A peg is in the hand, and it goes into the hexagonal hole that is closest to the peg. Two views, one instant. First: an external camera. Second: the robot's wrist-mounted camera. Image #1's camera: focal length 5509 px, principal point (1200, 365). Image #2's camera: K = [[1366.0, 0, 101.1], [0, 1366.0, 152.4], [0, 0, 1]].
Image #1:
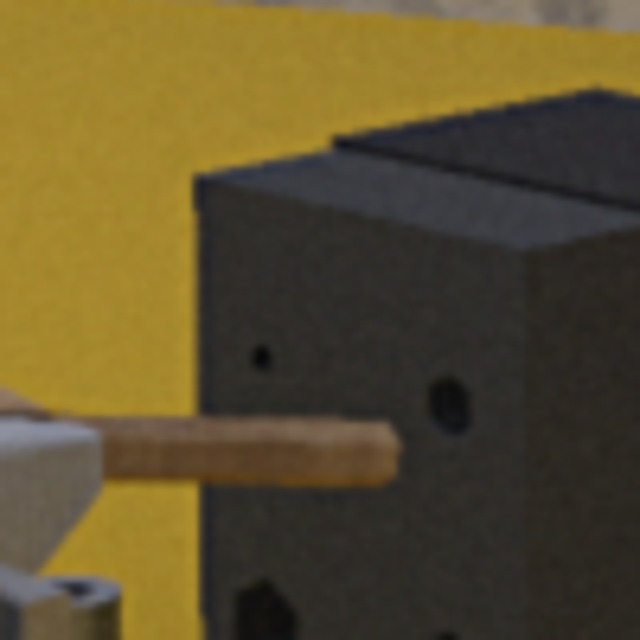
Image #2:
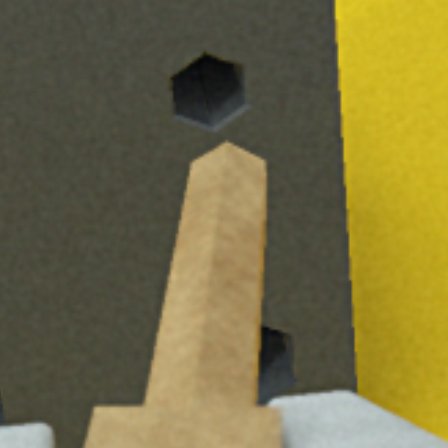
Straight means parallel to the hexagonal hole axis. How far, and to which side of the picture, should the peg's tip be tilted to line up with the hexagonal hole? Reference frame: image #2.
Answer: 8° to the left

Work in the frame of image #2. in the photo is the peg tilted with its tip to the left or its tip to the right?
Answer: right

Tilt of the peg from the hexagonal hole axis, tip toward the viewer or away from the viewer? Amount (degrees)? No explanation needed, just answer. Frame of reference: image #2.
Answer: 11 degrees away

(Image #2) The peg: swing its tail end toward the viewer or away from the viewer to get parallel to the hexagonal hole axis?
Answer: Away

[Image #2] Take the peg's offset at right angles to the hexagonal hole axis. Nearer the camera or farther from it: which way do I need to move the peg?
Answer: Nearer the camera.

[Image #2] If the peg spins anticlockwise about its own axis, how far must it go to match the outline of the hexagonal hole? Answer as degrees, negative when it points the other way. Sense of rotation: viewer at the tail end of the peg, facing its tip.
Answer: 3

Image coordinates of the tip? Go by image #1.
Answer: (384, 454)

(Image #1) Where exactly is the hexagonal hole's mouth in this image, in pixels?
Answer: (448, 407)

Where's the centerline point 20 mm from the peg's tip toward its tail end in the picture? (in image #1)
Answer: (239, 451)

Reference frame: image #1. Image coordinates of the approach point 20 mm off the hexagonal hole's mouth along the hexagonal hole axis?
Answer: (323, 437)

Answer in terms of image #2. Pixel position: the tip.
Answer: (229, 179)

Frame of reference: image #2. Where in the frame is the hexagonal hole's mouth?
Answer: (209, 92)

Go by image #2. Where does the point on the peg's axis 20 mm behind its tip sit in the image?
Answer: (218, 274)

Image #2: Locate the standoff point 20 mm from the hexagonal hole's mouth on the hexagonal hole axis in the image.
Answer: (240, 198)

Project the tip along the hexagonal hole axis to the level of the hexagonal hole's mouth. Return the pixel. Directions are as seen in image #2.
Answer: (214, 126)

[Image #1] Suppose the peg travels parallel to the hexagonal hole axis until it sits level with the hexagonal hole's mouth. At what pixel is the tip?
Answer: (449, 438)

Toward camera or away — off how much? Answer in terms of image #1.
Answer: 1 mm away from the camera.

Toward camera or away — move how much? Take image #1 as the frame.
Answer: 1 mm toward the camera.
